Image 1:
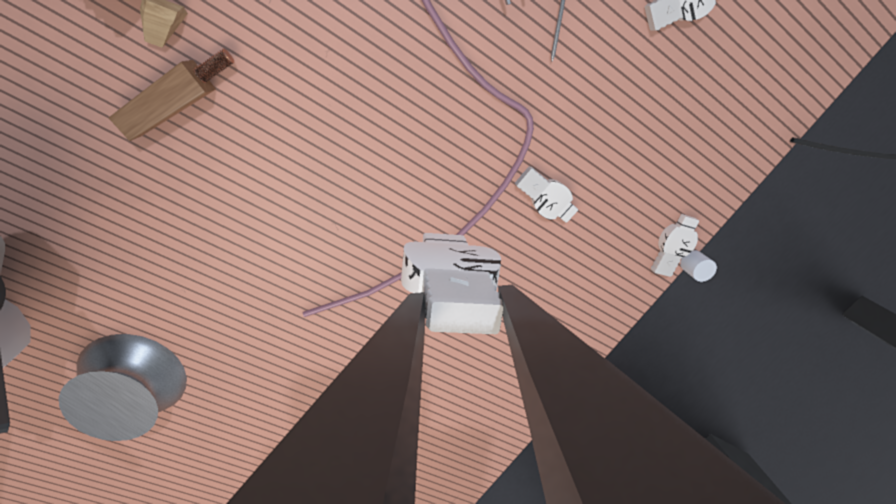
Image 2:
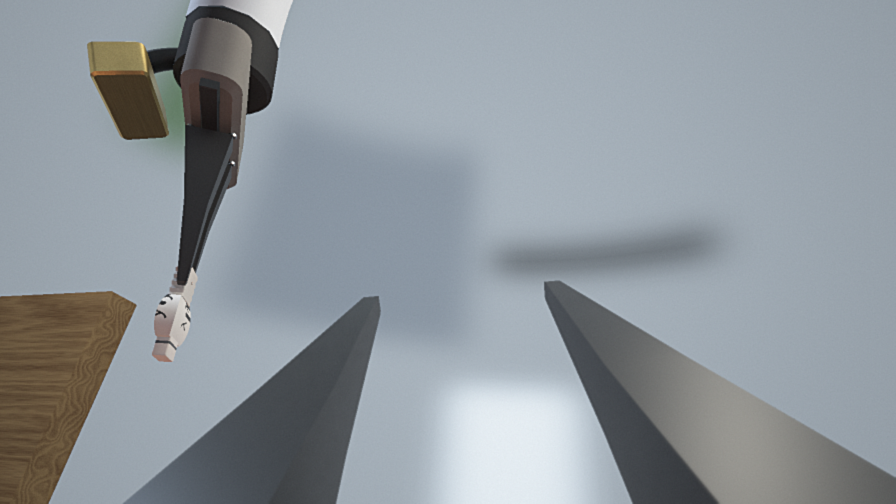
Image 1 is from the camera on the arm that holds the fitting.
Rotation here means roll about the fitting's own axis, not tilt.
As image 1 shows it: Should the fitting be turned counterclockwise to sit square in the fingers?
Yes

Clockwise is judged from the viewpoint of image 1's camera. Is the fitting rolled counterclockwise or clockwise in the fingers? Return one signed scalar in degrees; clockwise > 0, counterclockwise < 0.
+11.4

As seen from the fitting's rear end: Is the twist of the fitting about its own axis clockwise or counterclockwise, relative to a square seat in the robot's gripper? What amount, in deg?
Clockwise, 11.4°

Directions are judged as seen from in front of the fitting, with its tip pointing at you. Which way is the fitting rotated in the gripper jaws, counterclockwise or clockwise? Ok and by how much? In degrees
Counterclockwise, 11.4°
